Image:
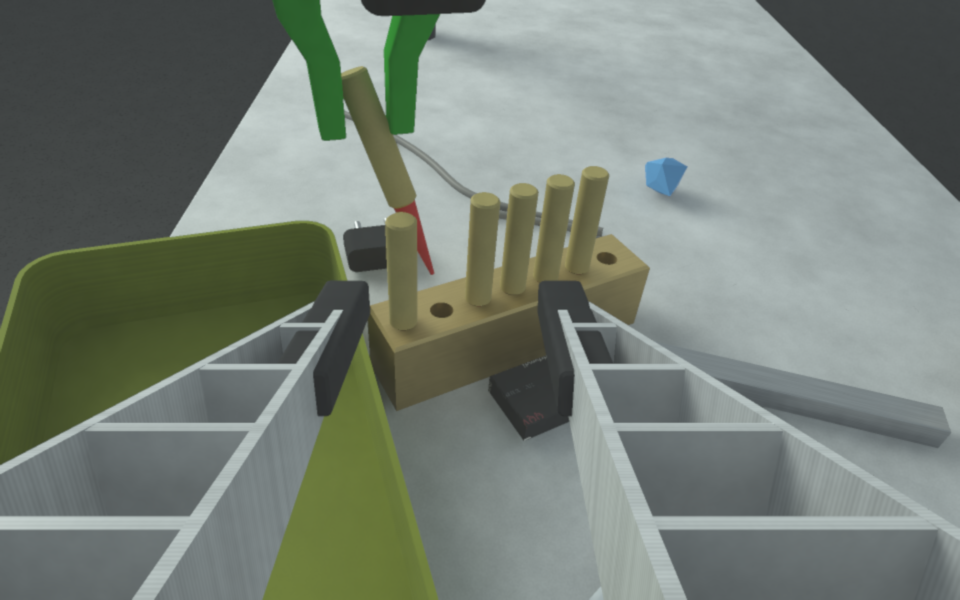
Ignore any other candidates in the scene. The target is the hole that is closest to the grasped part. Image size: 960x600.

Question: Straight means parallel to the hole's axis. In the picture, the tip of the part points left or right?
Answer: right
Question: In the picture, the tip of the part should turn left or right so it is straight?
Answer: left
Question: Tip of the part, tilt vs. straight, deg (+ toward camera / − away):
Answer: 10°
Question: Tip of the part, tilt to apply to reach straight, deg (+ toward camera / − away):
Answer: -10°
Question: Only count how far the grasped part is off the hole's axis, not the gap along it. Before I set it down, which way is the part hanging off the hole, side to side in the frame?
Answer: Left
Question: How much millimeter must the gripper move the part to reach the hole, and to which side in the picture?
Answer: 5 mm to the right
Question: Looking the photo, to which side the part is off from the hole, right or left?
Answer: Left
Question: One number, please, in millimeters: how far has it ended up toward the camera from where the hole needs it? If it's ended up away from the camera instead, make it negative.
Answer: -3 mm
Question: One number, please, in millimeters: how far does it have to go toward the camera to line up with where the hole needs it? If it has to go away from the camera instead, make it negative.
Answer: +3 mm
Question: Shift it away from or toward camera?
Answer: Toward
